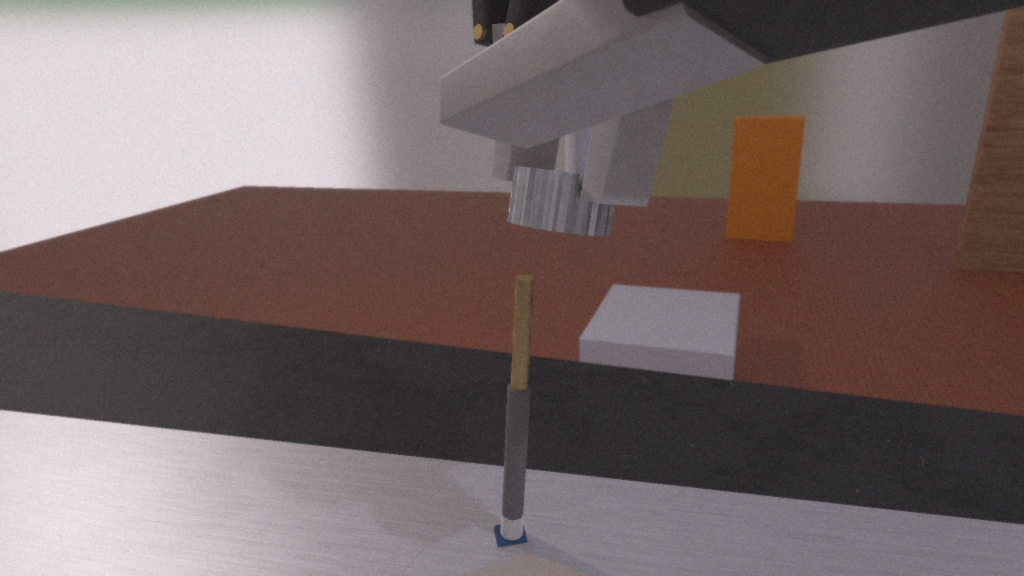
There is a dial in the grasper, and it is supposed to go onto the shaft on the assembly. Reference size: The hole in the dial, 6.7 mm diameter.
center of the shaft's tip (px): (524, 277)
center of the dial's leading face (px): (558, 228)
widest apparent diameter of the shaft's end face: 18 px
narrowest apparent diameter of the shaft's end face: 6 px
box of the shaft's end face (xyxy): [515, 274, 534, 280]
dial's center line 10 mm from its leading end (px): (563, 195)
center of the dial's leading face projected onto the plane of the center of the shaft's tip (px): (553, 298)
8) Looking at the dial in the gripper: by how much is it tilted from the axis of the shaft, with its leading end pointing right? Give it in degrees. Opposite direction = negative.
-5
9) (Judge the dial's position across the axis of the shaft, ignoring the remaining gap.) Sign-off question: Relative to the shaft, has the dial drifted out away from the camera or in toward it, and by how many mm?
In toward the camera, 19.3 mm
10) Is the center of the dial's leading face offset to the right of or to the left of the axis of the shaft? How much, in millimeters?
9.9 mm right
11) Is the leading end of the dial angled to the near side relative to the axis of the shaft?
yes
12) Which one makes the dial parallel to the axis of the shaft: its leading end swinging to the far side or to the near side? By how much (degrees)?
10° to the far side
